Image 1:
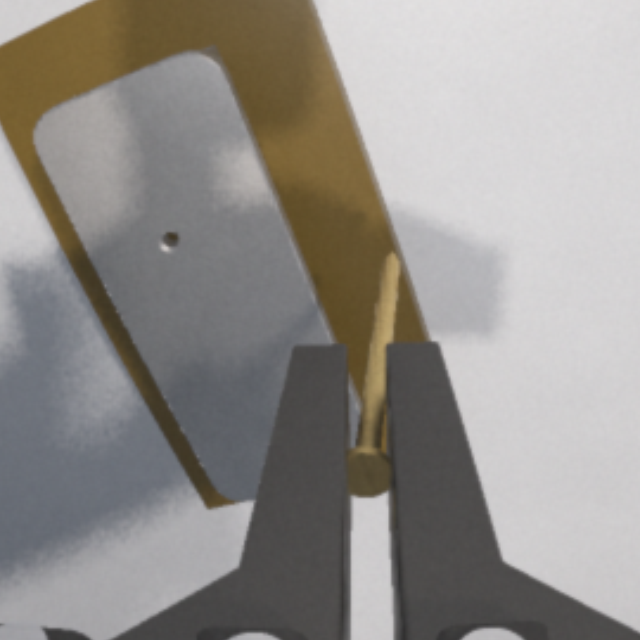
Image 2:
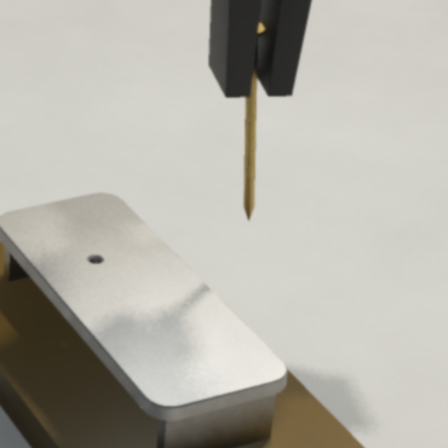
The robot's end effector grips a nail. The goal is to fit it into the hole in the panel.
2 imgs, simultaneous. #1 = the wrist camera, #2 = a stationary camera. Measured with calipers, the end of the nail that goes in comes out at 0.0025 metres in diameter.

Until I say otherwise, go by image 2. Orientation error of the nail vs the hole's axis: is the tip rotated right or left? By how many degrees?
4° right
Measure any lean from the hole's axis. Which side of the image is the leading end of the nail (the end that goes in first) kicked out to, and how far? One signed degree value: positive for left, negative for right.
-4°
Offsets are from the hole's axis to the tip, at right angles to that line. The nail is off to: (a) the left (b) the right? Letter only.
b
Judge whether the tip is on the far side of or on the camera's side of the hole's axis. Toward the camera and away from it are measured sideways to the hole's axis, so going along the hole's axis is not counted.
Far side
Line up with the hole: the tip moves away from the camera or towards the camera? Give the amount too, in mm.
9.6 mm towards
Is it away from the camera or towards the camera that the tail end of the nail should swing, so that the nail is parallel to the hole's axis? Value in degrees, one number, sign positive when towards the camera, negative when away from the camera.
-1
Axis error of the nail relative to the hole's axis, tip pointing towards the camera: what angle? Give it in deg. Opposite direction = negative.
-1
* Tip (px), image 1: [392, 253]
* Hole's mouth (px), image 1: [169, 241]
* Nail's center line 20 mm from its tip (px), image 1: [384, 320]
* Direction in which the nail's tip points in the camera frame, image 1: [0.12, -0.53, 0.84]
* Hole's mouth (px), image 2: [95, 259]
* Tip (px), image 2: [248, 220]
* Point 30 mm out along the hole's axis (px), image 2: [102, 145]
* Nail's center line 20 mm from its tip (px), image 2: [250, 145]
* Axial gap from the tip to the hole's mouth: 8.1 mm
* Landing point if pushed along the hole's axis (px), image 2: [245, 250]
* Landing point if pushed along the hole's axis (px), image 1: [390, 232]
